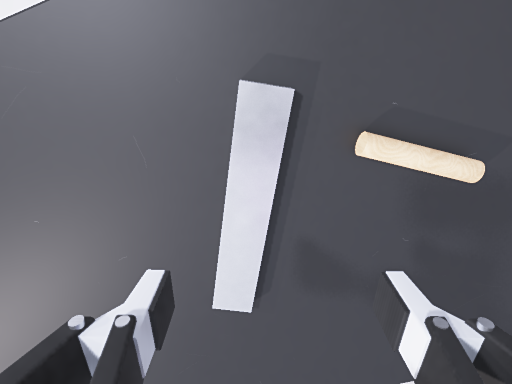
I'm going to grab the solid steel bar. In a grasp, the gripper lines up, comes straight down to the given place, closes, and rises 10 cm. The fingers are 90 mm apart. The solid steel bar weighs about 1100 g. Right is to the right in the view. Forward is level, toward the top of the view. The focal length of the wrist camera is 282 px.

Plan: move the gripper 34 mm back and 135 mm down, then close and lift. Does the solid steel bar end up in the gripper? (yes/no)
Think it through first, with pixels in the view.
Open fingertips: [215, 213] and [312, 213]
Their height above the table: 7 mm
Way in: clear.
The fingers overlap it by 8 mm from their tips.
Width at the pads: 42 mm
Once gripped, the pads press on it head-on.
Weight: about 1100 g
Center of mass: [246, 213], 1 mm horizontally from the middle of where it's gripped
The pads can hold that.
Answer: yes
